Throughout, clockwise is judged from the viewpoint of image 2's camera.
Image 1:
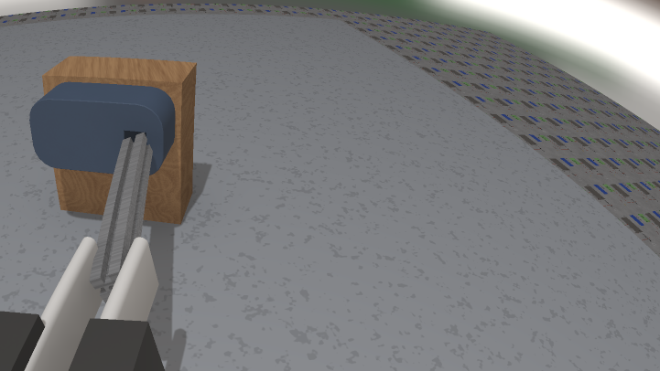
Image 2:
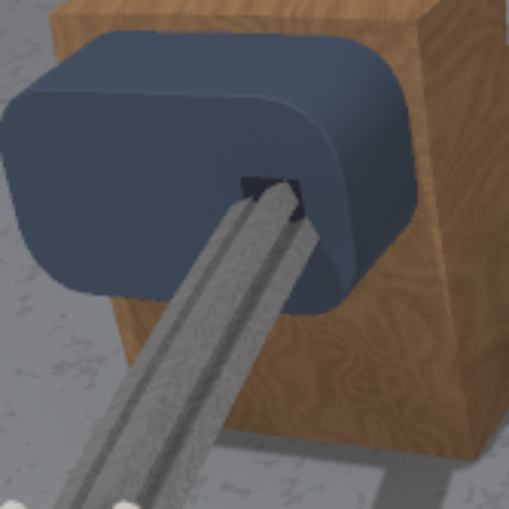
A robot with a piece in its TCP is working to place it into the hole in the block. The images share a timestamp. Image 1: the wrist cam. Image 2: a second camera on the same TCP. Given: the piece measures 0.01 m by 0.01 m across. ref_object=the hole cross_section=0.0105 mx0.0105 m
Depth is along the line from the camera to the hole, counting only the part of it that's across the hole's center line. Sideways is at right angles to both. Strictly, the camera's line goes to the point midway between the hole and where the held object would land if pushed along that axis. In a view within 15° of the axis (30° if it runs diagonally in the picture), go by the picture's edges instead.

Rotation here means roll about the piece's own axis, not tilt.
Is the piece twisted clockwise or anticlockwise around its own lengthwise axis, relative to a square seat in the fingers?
anticlockwise
